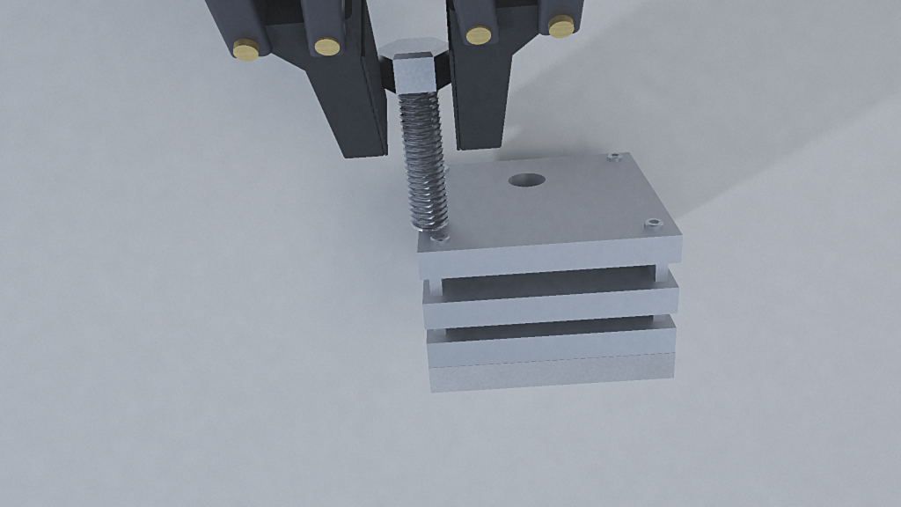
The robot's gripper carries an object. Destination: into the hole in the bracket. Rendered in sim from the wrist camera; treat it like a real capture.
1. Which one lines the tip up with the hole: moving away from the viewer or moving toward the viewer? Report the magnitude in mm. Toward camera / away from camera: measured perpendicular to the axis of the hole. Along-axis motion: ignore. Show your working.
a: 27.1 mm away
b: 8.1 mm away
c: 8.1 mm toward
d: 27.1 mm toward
Tip at (430,223), hole at (526,179)
Gap along the axis ≈ 0.3 mm
Pushed straight in, it lands at (430,224)
Its miss has a component of 38.7 px toward the viewer
Scale that way ≈ 1.43 px/mm
Offset = 38.7 / 1.43 = 27.1 mm
So: a
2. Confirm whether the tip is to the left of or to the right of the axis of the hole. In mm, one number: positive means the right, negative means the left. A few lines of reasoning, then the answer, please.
Tip at (430,223), hole at (526,179)
Gap along the axis ≈ 0.3 mm
Pushed straight in, it lands at (430,224)
Its miss has a component of 98.6 px to the left
Scale that way ≈ 3.71 px/mm
Offset = 98.6 / 3.71 = 26.6 mm
So: -26.6
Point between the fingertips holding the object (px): (421,123)
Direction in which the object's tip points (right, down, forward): [0.07, 0.88, 0.48]
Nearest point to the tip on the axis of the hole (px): (526,178)
